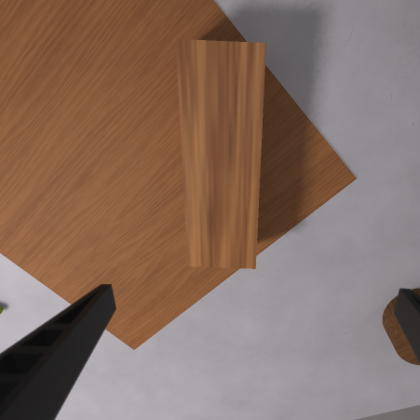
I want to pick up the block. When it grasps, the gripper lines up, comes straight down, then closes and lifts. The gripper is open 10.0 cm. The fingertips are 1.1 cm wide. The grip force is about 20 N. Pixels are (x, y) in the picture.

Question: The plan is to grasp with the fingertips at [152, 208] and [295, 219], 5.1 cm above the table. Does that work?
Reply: No
